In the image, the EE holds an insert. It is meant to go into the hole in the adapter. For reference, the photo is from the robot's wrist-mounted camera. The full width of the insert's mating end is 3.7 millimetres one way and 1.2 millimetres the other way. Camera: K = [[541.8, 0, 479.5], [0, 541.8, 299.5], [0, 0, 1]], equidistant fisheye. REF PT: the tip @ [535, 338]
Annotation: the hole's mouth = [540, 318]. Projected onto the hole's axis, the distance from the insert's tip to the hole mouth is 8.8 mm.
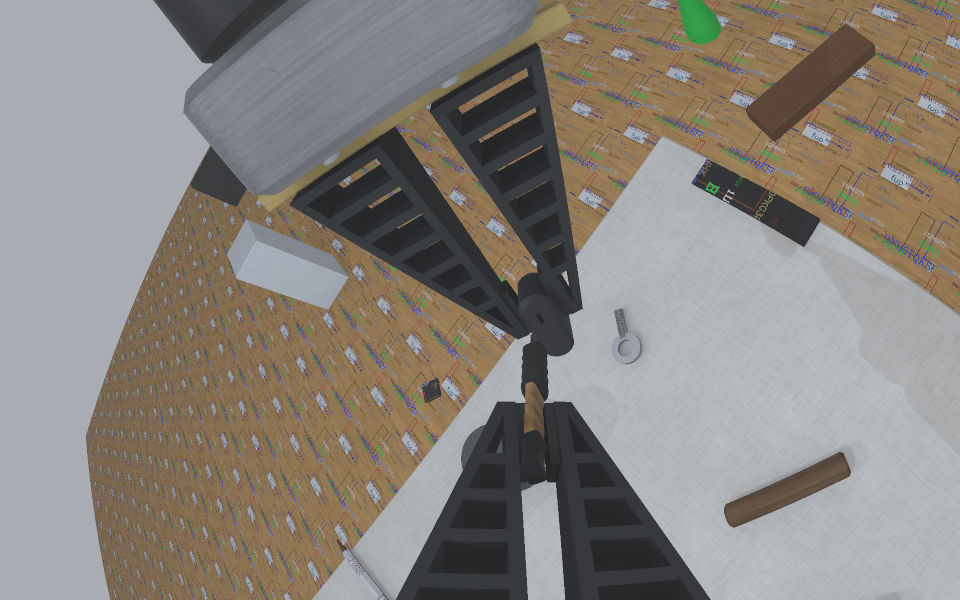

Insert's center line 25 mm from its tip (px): [534, 383]
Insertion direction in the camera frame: [0.04, -0.51, 0.86]
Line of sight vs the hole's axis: 32.7 degrees
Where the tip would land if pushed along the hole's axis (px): [533, 322]
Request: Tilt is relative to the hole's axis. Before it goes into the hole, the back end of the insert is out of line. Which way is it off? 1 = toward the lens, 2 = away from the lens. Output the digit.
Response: 1
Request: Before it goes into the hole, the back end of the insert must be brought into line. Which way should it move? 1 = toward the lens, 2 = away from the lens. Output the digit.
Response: 2
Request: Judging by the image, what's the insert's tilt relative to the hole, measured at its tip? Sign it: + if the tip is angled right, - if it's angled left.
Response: 2.2°
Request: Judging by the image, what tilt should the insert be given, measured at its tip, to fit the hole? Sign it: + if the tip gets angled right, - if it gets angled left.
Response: -2.2°
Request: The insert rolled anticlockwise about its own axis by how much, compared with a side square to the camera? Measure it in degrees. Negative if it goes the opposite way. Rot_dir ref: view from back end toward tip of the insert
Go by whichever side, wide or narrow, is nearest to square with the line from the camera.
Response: 24.8
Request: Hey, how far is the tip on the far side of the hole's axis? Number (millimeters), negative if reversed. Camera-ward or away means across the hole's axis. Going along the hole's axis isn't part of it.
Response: 1.2
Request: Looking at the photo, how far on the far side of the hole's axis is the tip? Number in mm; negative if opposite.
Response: 1.2
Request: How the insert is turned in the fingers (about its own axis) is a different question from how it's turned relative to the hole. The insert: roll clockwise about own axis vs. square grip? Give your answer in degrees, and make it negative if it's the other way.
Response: -28.2
